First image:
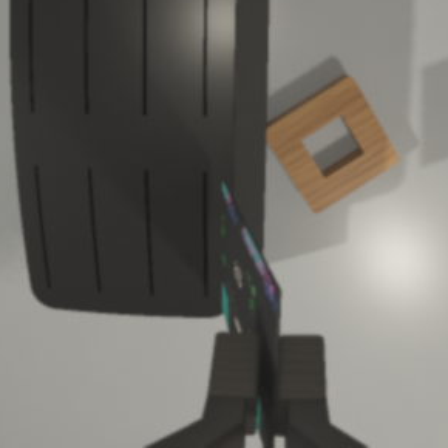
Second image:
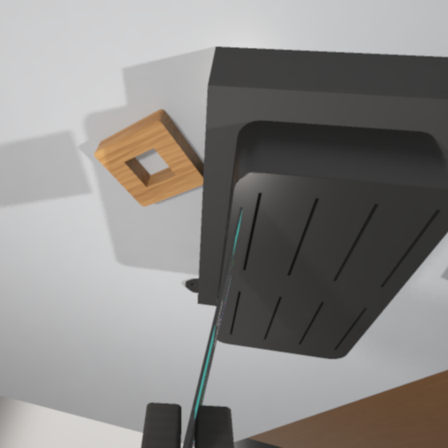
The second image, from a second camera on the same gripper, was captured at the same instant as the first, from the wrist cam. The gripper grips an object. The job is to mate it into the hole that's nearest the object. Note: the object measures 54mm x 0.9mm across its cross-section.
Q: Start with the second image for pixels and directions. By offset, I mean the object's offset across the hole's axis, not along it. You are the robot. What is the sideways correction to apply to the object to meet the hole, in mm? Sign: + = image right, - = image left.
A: +6.9 mm
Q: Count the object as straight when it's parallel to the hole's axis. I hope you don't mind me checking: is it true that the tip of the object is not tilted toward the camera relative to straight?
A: No
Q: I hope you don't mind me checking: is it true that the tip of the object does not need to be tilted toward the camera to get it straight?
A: Yes
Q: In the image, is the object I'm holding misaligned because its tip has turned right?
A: Yes
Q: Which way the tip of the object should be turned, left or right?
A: It should be turned to the left.
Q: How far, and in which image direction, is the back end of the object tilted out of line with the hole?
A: 8° to the left
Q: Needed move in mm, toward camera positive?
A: -1.5 mm
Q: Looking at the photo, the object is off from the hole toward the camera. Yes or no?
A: Yes
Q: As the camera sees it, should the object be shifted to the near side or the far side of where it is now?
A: the far side
